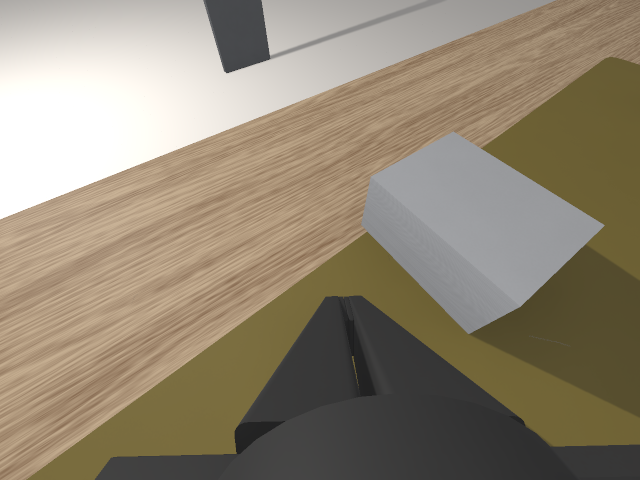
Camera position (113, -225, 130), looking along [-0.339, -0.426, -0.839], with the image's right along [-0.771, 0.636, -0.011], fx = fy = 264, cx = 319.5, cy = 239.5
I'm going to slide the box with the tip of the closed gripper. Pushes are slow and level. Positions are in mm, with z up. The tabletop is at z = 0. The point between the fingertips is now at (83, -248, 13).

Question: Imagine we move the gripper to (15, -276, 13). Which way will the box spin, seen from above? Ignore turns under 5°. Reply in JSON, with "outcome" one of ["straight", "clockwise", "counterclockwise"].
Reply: {"outcome": "clockwise"}

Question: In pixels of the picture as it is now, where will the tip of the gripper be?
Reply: (397, 202)

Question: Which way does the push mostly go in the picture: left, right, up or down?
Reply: up

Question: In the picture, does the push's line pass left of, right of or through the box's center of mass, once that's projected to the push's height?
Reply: Left of it
